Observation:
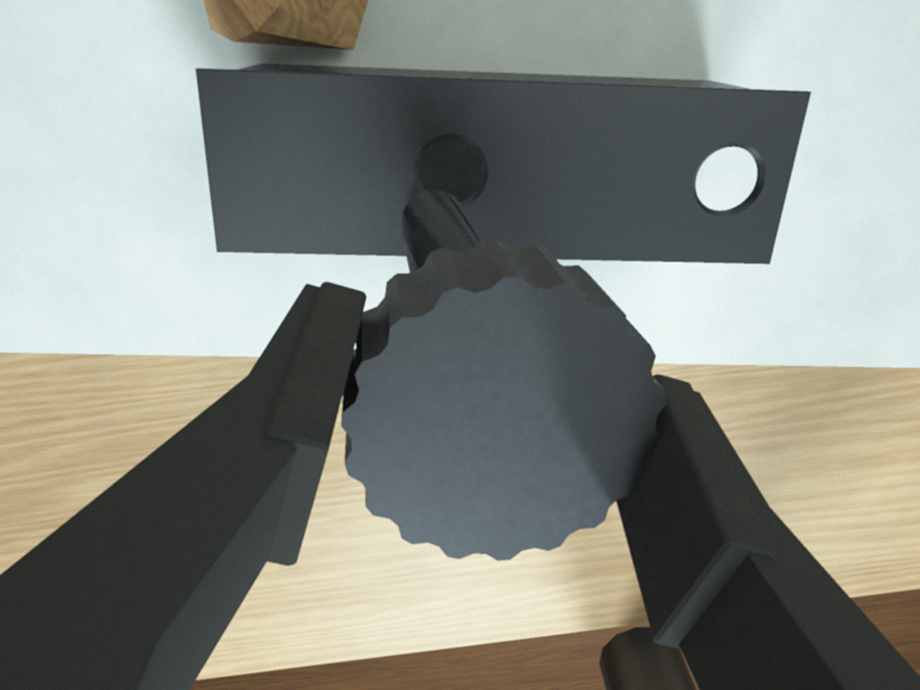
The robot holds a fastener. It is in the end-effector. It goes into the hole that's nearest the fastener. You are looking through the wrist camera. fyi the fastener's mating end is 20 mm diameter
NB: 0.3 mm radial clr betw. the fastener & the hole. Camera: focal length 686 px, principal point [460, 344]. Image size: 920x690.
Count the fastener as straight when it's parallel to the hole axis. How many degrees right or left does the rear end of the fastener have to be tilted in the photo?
4° left.
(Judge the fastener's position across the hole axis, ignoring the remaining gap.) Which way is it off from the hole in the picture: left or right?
Left
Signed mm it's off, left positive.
6 mm
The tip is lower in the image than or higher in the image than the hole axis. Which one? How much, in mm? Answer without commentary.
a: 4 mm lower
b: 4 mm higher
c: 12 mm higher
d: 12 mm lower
d
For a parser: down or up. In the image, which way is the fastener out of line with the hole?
down
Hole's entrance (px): [451, 172]
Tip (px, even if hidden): [432, 220]
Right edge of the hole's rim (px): [483, 172]
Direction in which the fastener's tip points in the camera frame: [-0.12, -0.42, 0.90]
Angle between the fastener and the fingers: 10°
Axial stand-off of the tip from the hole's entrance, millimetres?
Can't tell exactly from nearly end-on: probably 0 to 17 mm. A side view would help.
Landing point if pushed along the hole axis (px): [432, 211]
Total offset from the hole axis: 14 mm
